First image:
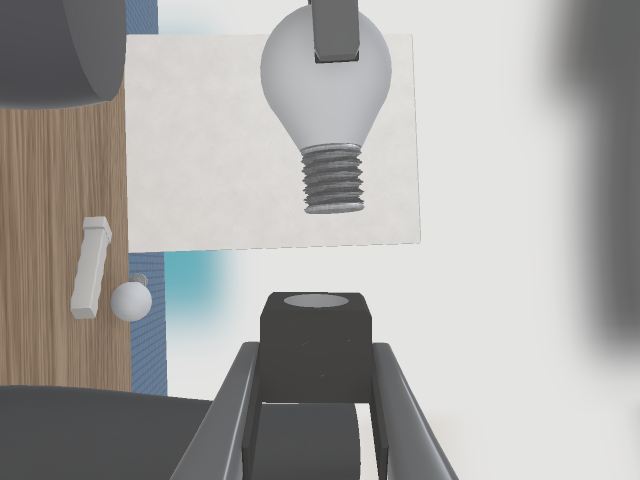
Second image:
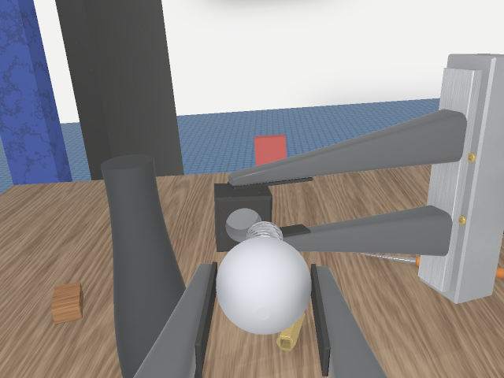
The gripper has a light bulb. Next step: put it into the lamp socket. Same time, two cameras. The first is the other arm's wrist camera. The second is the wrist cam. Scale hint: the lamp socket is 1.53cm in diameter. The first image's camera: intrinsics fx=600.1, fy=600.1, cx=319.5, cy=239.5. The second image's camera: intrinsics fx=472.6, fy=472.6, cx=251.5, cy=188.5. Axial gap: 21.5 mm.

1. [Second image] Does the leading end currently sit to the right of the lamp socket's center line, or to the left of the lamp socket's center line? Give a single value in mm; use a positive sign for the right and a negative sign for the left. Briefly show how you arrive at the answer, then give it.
Leading end at (264, 237), lamp socket at (244, 225)
Gap along the axis ≈ 21.5 mm
Pushed straight in, it lands at (257, 216)
Its miss has a component of 15.5 px to the right
Scale that way ≈ 2.41 px/mm
Offset = 15.5 / 2.41 = 6.4 mm
So: +6.4

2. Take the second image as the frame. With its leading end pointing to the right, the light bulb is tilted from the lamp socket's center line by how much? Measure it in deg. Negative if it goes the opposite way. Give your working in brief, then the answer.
Leading end at (264, 237)
30 mm back along its center line: (263, 281)
If it were straight, that would be at (277, 275)
The difference has a component of 14.7 px to the left
At about 3.2 px/mm, that's 14.7 / 3.2 = 4.6 mm
Its rear end leans asin(4.6 / 30) = 9° that way, so its leading end points to the right
So: +9

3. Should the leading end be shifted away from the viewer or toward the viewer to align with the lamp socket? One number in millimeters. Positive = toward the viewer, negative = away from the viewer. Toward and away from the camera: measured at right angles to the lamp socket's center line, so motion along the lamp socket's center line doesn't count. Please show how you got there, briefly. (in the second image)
The second image: leading end at (264, 237), lamp socket at (244, 225)
The first image: leading end at (334, 211), lamp socket at (316, 300)
Let g be the gap along the axis, d the offset away from the second image's camera, and s the offset to the right in the second image
s ≈ 6.5 mm
In the second image it looks 6.0 mm out along the axis: 0.39 g + 0.92 d - 0.04 s = 6.0
In the first image it looks 19.9 mm out along the axis: 0.98 g - 0.05 d - 0.2 s = 19.9
Solving: g = 21.5 mm, d = -2.3 mm
So: -2.3

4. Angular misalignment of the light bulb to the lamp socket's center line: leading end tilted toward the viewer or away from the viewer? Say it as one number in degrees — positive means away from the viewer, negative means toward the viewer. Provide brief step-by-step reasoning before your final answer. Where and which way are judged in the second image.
Leading end at (264, 237)
30 mm back along its center line: (263, 281)
If it were straight, that would be at (277, 275)
The difference has a component of 2.5 px away from the viewer
At about 2.82 px/mm, that's 2.5 / 2.82 = 0.9 mm
Its rear end leans asin(0.9 / 30) = 2° that way, so its leading end points toward the viewer
So: -2

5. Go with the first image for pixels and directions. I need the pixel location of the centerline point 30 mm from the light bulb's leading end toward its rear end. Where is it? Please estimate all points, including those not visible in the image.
(326, 79)

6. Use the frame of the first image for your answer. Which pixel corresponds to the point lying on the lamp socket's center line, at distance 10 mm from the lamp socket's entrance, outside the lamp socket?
(316, 258)

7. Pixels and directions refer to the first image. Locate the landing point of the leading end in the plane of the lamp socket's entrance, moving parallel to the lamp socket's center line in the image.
(333, 305)

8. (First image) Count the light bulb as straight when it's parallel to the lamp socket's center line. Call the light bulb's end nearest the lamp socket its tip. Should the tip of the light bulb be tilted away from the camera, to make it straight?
Yes

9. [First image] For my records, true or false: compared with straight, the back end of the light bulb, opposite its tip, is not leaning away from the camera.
False
